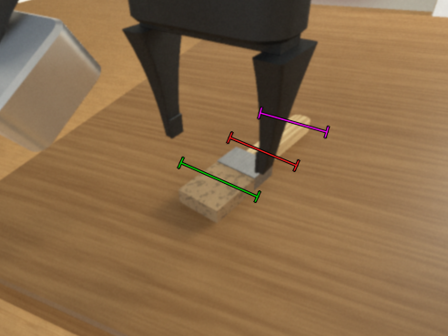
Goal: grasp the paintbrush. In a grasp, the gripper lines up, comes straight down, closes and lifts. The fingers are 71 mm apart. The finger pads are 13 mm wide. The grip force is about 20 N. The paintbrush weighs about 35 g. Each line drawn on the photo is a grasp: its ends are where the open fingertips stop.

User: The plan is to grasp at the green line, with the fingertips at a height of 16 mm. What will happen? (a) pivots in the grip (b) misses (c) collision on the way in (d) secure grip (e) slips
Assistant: b
